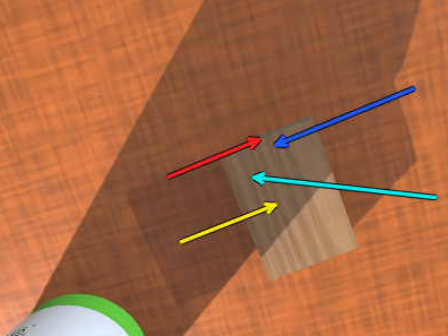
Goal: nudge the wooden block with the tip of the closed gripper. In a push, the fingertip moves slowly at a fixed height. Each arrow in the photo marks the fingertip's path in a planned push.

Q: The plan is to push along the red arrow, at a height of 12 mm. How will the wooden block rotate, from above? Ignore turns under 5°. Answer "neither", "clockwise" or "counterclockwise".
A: clockwise
